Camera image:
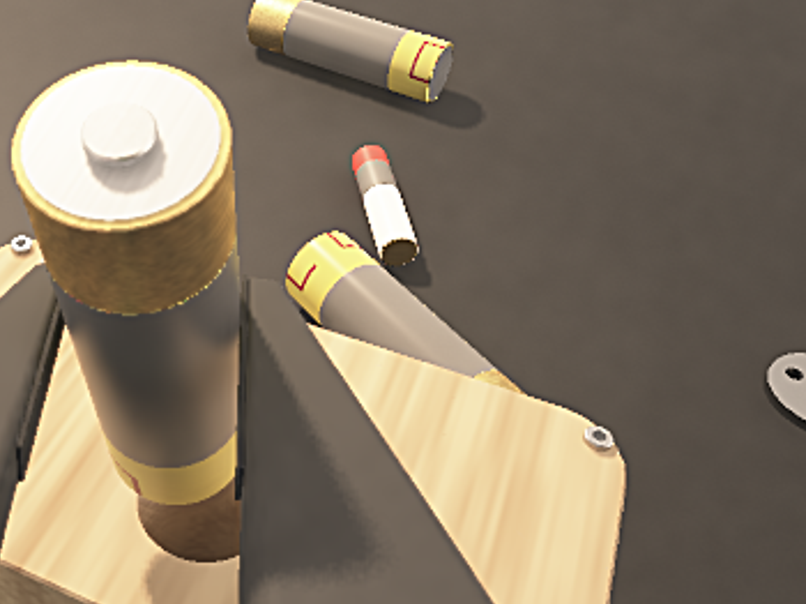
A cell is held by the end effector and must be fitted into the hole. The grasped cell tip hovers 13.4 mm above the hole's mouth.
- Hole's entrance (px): (204, 502)
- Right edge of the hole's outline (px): (271, 504)
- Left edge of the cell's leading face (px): (109, 437)
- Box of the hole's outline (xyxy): [137, 447, 271, 562]
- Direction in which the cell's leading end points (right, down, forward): [0.08, 0.58, 0.81]
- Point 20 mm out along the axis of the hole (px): (207, 419)
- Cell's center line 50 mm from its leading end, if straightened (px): (182, 170)
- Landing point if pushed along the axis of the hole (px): (177, 491)
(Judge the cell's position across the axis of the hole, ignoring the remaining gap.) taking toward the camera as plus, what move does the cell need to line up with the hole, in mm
+2 mm
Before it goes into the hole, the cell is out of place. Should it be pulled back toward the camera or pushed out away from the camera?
Pulled back
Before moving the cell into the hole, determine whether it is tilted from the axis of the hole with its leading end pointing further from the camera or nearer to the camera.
Further
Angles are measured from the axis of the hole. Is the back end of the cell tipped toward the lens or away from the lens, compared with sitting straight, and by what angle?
Toward the lens, 16°
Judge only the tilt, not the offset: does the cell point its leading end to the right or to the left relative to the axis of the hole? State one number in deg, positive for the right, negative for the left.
4
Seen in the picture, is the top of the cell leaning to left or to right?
left
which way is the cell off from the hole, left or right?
left
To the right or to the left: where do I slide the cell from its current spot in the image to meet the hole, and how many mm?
To the right, 4 mm
